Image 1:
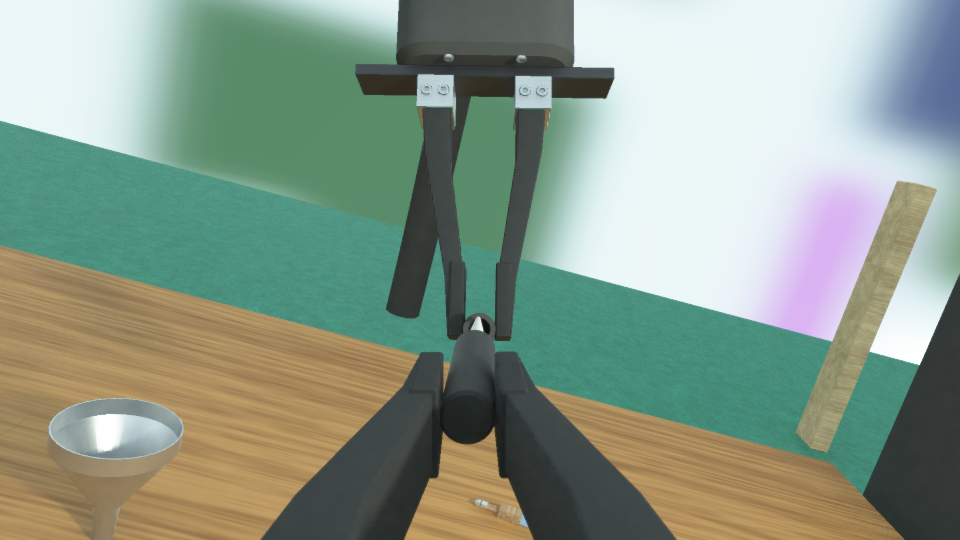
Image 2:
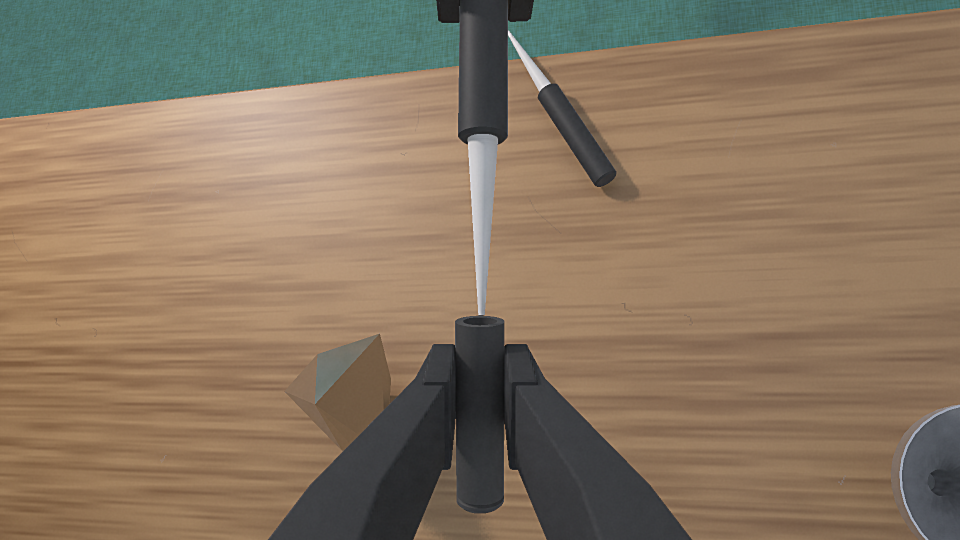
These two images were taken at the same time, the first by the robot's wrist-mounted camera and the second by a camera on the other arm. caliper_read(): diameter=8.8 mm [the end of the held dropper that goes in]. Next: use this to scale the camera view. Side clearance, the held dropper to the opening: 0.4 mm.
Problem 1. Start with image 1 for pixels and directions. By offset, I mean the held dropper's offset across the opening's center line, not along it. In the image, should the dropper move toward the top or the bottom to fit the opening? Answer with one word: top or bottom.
bottom
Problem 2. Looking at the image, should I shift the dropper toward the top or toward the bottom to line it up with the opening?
Shift it toward the bottom of the image.
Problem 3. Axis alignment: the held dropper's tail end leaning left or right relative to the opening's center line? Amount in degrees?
left, 1°
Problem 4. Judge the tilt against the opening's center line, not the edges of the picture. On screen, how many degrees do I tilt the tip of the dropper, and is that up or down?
19°, down
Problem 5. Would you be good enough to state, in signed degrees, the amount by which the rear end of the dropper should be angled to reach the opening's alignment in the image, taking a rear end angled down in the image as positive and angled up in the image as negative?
-19°
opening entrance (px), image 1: (479, 328)
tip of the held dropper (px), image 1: (478, 318)
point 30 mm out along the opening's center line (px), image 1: (478, 321)
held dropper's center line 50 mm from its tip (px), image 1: (474, 348)
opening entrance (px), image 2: (479, 321)
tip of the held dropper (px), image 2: (481, 315)
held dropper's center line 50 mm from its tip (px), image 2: (482, 143)
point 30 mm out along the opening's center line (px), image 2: (479, 215)
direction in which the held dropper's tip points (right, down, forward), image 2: [-0.01, 0.98, -0.17]
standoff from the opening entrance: 2.7 mm
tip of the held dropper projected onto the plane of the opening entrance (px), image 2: (481, 324)
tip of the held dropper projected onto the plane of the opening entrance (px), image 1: (478, 319)
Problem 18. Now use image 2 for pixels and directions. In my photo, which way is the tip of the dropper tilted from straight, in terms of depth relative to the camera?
Toward the camera
